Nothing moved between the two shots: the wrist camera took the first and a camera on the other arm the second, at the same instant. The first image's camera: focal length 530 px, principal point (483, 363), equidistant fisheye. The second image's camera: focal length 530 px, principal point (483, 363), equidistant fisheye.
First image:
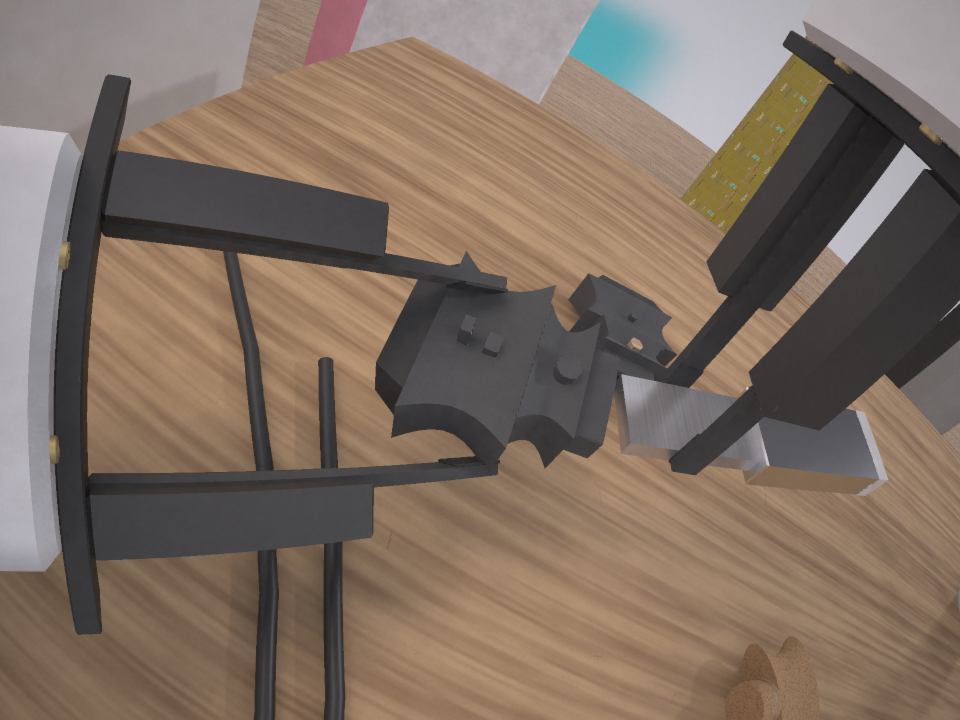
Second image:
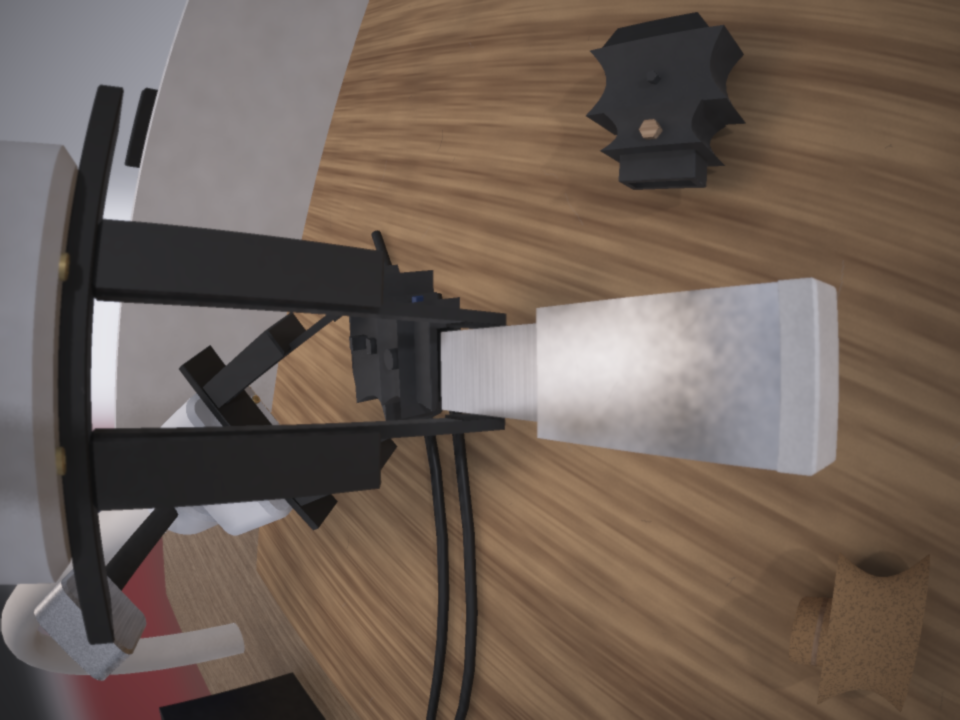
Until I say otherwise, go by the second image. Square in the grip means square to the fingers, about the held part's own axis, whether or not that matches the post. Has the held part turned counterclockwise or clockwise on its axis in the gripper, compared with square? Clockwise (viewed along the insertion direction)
counterclockwise

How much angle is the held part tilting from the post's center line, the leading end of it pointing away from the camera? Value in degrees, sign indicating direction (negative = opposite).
0

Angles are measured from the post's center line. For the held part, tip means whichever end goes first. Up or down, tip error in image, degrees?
Down 13°

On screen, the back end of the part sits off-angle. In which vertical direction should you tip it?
Down

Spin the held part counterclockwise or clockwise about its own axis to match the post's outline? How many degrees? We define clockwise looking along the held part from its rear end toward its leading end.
9 degrees counterclockwise

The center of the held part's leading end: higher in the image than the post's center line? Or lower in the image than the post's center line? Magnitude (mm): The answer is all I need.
2.1 mm higher

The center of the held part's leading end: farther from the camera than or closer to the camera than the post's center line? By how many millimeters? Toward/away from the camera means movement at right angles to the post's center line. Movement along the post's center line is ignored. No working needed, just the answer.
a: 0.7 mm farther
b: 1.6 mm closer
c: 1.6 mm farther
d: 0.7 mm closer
c

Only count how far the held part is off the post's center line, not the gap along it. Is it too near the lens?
No
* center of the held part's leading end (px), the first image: (604, 407)
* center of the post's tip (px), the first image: (621, 412)
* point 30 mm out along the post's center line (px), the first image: (528, 396)
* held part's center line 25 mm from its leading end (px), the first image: (529, 378)
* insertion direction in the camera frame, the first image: [0.97, 0.19, 0.16]
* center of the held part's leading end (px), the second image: (446, 364)
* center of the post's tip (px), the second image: (449, 370)
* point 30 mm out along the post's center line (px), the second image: (406, 370)
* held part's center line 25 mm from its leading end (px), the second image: (411, 349)
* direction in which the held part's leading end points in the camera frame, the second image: [0.58, 0.22, -0.78]
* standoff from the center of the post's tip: 4.7 mm
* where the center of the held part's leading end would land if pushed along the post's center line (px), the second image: (453, 364)
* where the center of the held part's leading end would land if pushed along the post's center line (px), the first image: (618, 410)
